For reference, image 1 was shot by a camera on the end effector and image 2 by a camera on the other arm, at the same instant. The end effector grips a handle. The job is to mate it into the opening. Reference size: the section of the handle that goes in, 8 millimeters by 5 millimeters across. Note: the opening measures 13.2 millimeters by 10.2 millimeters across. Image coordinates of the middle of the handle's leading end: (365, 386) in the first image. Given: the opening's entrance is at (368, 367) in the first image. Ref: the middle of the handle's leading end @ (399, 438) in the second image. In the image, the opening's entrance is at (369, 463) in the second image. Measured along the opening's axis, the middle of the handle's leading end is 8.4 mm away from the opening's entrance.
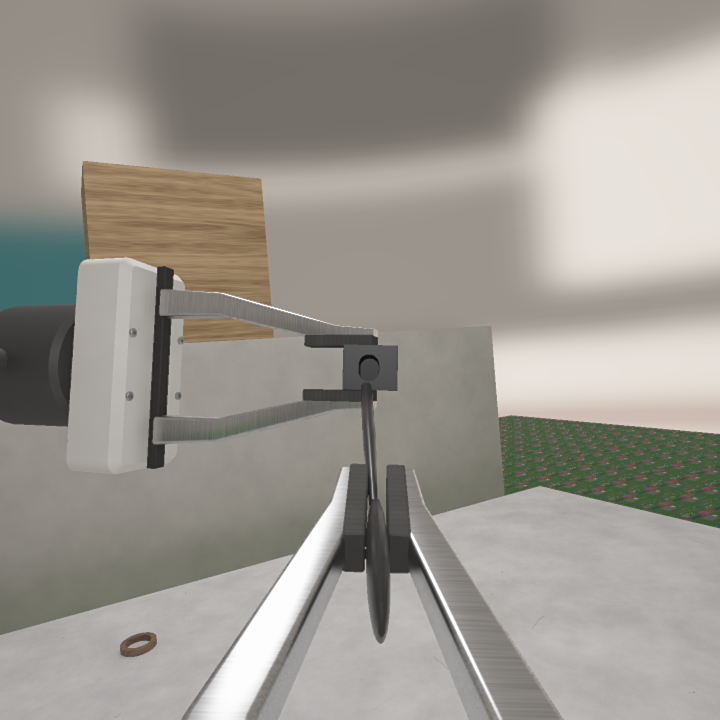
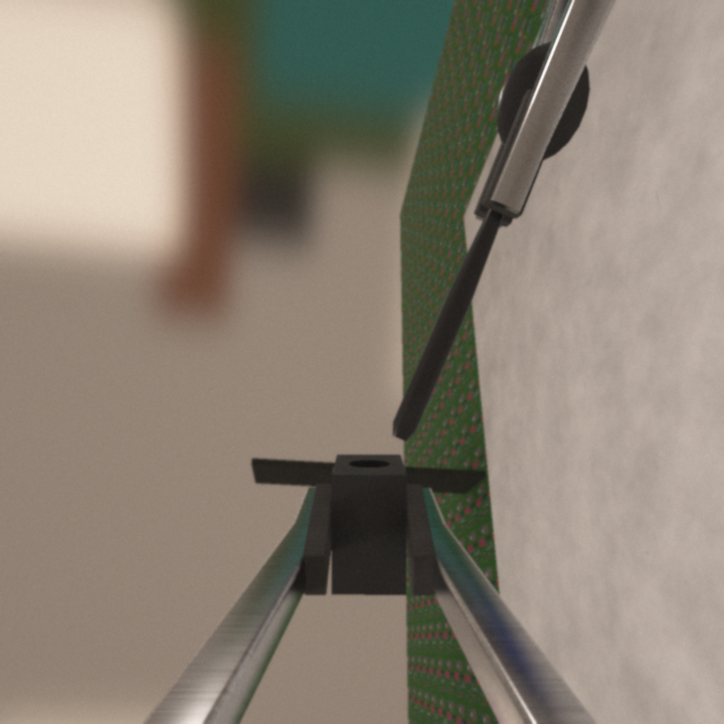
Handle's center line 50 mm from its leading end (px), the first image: (369, 437)
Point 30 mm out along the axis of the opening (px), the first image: (368, 364)
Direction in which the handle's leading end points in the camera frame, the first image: [-0.03, -0.32, 0.95]
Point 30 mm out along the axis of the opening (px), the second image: (370, 369)
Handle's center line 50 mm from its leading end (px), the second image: (461, 294)
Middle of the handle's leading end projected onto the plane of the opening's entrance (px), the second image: (399, 464)
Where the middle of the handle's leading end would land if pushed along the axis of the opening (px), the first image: (366, 387)
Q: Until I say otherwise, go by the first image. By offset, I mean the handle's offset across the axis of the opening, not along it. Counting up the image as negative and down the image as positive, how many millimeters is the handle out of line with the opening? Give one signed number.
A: +9.4 mm
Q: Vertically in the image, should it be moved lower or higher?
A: Higher
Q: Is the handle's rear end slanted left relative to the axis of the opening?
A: No
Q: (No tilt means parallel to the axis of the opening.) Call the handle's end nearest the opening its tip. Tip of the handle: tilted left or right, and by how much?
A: Left by 2.3°
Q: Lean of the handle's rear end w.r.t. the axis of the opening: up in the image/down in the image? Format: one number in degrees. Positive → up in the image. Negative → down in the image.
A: -23.1
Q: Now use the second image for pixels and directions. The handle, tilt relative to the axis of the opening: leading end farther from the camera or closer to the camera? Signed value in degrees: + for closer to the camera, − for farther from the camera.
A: 3.9
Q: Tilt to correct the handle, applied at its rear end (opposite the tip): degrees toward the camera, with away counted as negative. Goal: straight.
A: 3.9°
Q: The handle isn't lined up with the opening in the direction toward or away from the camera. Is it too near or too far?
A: Too near
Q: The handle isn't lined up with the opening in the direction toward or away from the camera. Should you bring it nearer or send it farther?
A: Farther
